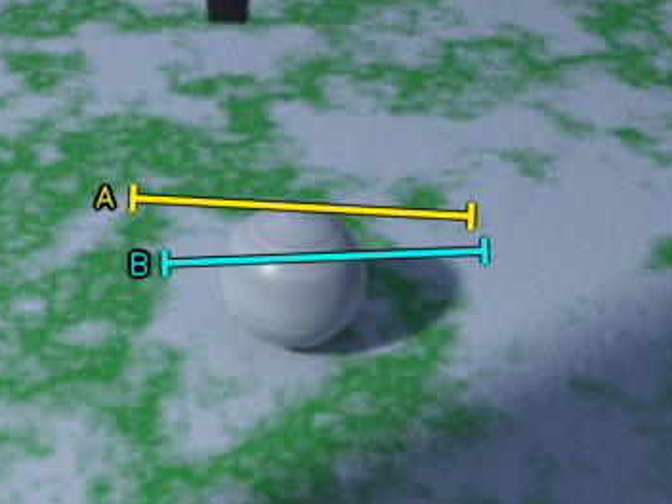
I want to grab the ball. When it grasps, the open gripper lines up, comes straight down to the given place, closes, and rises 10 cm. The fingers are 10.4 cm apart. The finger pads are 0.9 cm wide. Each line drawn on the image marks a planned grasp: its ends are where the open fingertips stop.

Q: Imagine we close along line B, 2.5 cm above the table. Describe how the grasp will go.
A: It's held firmly, and lifts cleanly.
